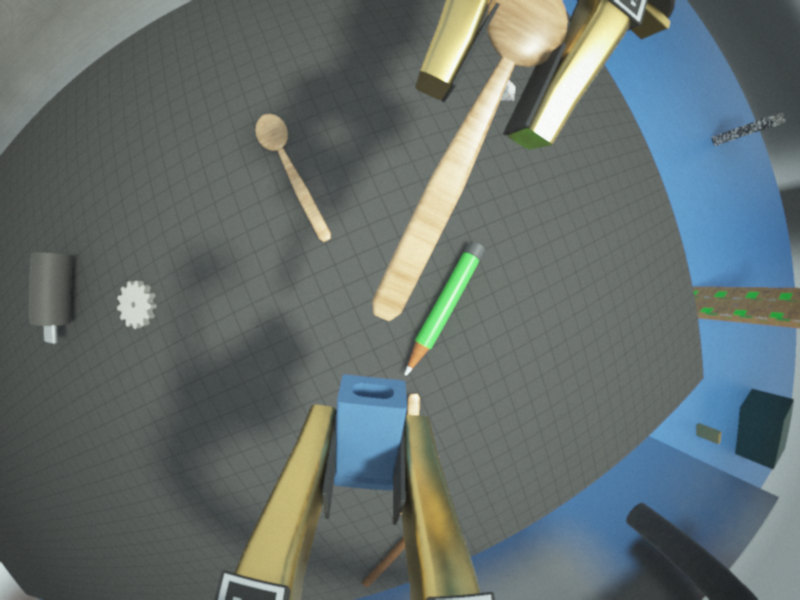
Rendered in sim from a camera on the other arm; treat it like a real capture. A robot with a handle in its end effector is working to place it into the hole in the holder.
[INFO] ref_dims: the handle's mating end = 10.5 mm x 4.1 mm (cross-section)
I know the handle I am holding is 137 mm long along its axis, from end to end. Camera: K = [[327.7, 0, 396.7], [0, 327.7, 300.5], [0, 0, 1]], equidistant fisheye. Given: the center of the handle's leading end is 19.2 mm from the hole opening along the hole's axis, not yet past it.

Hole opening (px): (373, 390)
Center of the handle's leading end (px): (381, 316)
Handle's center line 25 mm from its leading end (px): (414, 249)
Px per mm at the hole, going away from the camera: 1.9
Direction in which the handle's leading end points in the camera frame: [-0.42, 0.85, 0.30]
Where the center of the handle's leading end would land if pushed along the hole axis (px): (376, 364)
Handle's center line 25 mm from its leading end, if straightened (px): (390, 243)
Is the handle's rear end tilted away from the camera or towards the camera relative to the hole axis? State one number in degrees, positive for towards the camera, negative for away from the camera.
-2
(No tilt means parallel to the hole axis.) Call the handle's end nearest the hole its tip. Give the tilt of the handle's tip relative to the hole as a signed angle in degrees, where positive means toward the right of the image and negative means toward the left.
-18°
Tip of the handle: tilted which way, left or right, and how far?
18° to the left
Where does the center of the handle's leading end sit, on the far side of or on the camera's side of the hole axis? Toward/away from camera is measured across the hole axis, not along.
Far side
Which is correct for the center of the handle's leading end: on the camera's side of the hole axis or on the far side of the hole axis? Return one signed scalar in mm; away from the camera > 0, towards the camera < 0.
15.8
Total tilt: 18°
